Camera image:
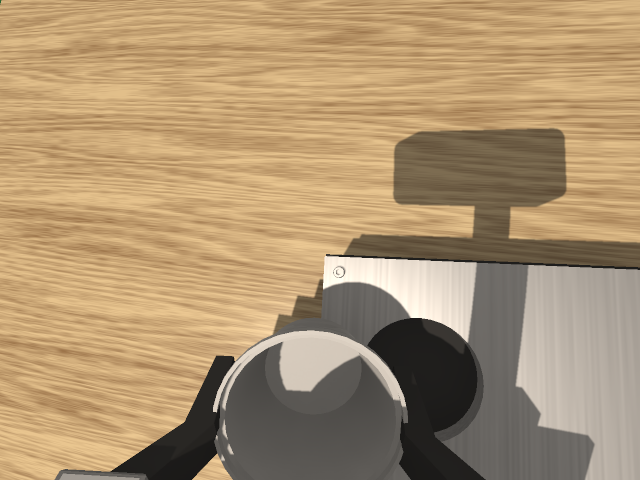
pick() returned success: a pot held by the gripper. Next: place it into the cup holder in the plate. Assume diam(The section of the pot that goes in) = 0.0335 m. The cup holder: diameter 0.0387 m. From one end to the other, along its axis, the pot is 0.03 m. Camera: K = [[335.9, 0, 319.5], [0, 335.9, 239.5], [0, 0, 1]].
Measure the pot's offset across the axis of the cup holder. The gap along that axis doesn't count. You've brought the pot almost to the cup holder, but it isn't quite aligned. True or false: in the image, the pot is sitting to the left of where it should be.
True

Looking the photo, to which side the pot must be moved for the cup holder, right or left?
Right

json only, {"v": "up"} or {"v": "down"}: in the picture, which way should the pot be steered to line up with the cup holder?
{"v": "down"}

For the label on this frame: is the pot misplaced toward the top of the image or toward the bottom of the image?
Top

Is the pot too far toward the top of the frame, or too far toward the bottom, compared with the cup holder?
Too far toward the top

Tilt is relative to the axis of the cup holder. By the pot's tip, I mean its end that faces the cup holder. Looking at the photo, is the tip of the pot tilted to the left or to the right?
To the left.

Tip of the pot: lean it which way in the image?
Right

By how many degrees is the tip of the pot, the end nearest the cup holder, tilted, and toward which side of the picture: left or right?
11° to the left

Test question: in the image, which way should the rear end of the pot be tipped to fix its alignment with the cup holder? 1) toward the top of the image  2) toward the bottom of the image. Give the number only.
1

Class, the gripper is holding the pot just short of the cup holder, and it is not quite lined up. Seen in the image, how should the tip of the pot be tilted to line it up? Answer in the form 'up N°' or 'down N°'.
down 13°
